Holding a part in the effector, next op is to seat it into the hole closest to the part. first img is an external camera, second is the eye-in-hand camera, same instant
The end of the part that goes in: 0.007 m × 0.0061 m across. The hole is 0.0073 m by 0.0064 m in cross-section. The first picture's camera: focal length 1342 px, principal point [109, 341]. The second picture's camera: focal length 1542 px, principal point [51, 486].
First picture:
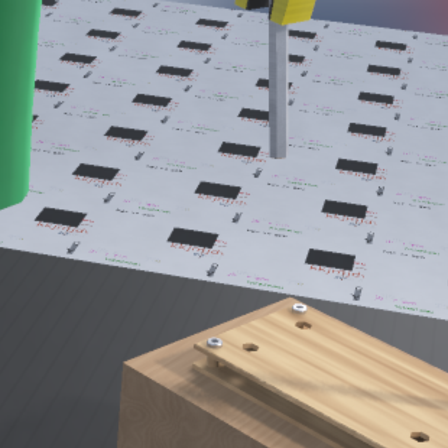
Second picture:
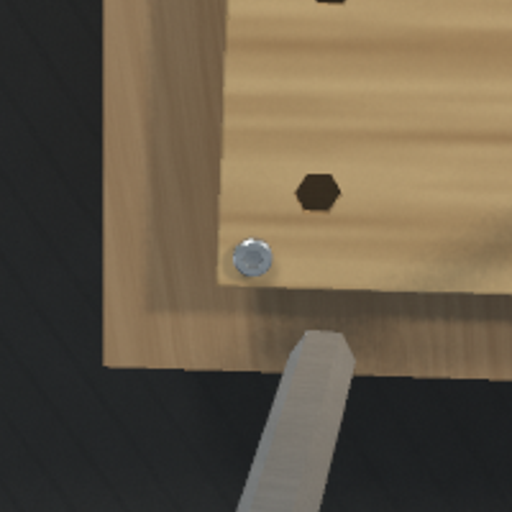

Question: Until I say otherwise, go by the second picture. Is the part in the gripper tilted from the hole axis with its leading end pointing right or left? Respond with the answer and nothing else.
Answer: Right

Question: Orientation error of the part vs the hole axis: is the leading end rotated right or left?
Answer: Right

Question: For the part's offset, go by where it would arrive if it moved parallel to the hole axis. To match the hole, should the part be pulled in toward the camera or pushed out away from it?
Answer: Pushed out
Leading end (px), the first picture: [278, 156]
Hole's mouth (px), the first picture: [250, 347]
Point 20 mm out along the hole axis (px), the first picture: [255, 300]
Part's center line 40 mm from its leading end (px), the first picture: [278, 44]
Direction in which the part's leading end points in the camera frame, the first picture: [0.05, 0.92, 0.38]
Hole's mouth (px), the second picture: [318, 194]
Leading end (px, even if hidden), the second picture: [323, 356]
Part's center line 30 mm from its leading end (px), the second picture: [284, 486]
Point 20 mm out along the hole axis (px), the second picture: [322, 237]
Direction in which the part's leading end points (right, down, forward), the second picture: [0.26, -0.47, 0.84]
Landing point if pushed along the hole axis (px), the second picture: [306, 159]
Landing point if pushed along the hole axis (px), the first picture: [255, 341]

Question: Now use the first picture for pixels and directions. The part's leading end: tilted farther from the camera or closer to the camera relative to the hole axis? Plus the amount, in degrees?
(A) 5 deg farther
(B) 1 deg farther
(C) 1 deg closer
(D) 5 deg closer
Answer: D

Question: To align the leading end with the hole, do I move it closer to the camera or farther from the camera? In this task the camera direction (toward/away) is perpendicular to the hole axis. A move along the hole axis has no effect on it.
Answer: Closer

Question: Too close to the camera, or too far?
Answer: Too far.
